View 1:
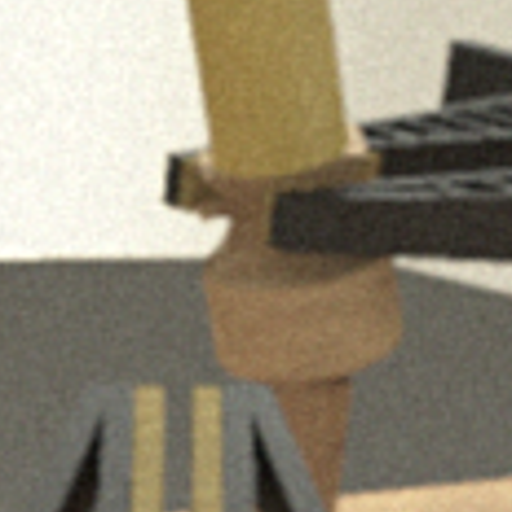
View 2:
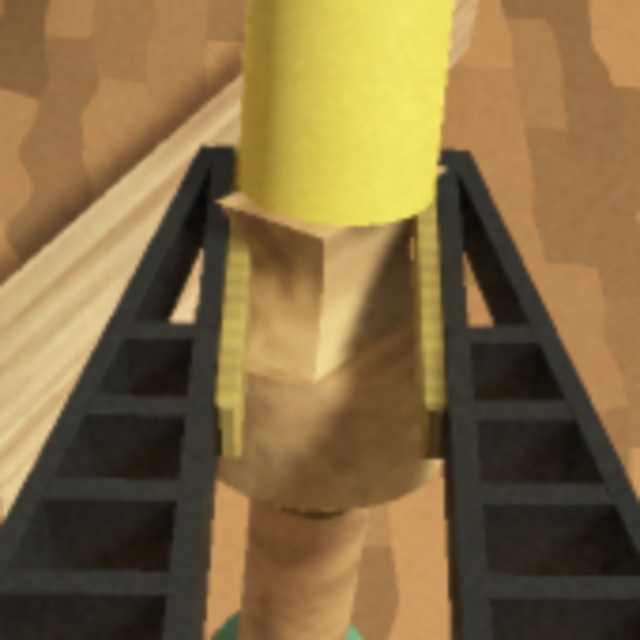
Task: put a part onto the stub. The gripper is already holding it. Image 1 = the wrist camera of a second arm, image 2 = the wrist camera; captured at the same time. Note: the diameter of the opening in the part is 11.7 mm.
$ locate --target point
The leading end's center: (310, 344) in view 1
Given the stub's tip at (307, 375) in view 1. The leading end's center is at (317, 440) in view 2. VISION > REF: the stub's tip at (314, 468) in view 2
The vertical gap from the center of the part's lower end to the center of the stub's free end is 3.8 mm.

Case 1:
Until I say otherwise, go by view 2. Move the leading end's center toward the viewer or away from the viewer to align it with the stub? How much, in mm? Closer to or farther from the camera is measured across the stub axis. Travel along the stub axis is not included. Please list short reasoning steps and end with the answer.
View 2: leading end at (317, 440), stub at (314, 468)
View 1: leading end at (310, 344), stub at (307, 375)
Let g be the gap along the axis, d the offset away from view 2's camera, and s the offset to the right in view 2
s ≈ 0.0 mm
In view 2 it looks 2.4 mm out along the axis: 0.6 g + 0.8 d = 2.4
In view 1 it looks 3.7 mm out along the axis: 0.98 g - 0.11 d + 0.15 s = 3.7
Solving: g = 3.8 mm, d = 0.2 mm
Answer: 0.2 mm toward
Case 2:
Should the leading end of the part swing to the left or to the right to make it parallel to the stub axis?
left
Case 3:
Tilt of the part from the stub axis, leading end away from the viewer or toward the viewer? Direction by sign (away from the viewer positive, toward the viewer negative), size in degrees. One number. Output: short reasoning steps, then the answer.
Leading end at (317, 440)
30 mm back along its center line: (341, 114)
If it were straight, that would be at (350, 188)
The difference has a component of 91.0 px away from the viewer
At about 8.82 px/mm, that's 91.0 / 8.82 = 10.3 mm
Its top leans asin(10.3 / 30) = 20° that way, so its leading end points toward the viewer
Answer: -20
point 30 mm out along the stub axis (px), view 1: (338, 121)
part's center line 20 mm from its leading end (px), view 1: (286, 185)
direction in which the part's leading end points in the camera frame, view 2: [-0.08, 0.90, 0.44]
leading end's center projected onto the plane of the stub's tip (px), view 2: (314, 467)
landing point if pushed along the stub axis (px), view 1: (306, 375)
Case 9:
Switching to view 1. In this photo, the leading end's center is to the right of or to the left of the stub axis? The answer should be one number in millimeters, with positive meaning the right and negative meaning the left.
-0.1
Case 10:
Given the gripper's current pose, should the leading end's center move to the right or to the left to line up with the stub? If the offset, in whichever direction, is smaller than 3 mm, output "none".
none
